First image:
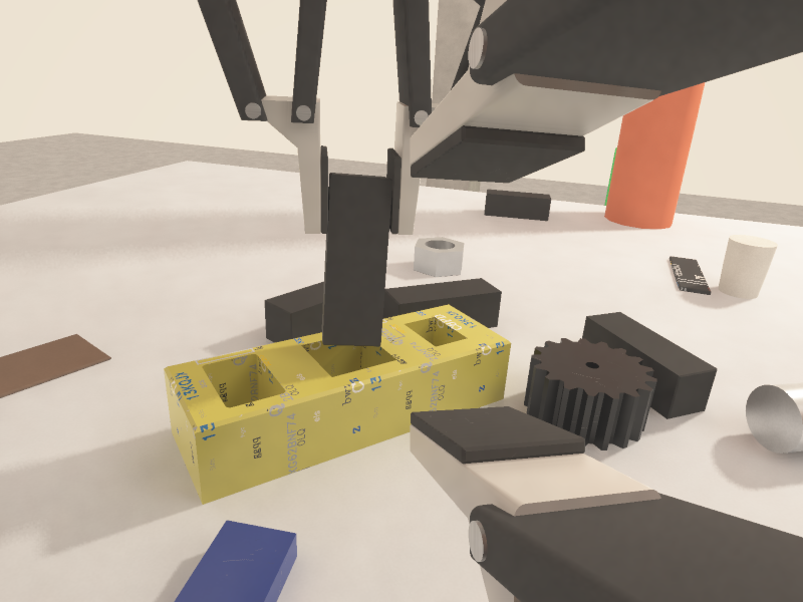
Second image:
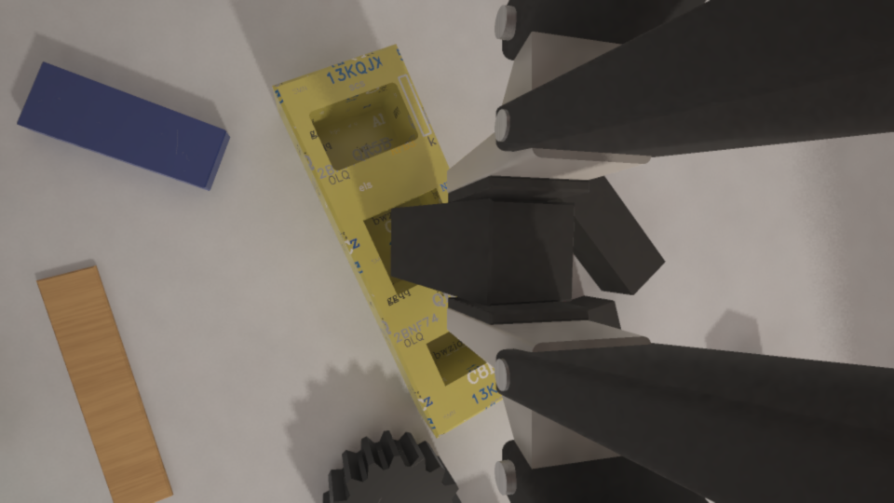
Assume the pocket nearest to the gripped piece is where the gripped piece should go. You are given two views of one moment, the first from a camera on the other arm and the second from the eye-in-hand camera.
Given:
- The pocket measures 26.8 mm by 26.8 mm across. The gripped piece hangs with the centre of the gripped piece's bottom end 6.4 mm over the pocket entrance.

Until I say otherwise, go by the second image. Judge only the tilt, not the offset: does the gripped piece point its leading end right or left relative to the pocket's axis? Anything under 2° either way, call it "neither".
left
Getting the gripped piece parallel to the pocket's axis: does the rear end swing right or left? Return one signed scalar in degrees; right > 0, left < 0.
-9
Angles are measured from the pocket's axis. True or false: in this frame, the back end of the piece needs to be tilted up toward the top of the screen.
True
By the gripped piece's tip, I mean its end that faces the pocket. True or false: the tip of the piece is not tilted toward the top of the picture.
False
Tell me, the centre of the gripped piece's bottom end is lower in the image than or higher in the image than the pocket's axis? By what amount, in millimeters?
1 mm lower
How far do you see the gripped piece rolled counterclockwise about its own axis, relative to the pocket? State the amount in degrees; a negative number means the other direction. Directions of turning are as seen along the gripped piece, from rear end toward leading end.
-25
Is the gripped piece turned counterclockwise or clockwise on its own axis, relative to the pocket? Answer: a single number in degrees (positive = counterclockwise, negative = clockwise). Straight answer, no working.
-25
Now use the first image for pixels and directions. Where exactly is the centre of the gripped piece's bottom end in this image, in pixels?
x=350, y=337
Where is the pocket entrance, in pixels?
x=348, y=352
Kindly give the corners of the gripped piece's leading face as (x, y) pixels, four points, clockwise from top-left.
x=323, y=328, x=373, y=330, x=379, y=346, x=324, y=345
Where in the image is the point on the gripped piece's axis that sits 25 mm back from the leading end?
x=354, y=271
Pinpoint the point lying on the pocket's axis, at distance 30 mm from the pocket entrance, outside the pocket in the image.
x=349, y=278
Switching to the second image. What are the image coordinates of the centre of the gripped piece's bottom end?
x=421, y=242
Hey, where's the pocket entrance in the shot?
x=416, y=240
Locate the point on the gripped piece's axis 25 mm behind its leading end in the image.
x=457, y=245
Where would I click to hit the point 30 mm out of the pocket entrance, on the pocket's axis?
x=441, y=238
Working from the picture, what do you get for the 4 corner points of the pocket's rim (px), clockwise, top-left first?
x=362, y=219, x=436, y=187, x=467, y=260, x=397, y=295
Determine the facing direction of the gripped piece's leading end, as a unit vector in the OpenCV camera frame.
[-0.42, -0.05, 0.90]
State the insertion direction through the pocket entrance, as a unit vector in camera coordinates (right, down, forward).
[-0.28, 0.00, 0.96]
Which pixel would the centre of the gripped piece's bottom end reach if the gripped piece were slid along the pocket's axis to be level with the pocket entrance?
x=417, y=242
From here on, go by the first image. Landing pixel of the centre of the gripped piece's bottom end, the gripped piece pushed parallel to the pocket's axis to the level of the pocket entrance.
x=349, y=352
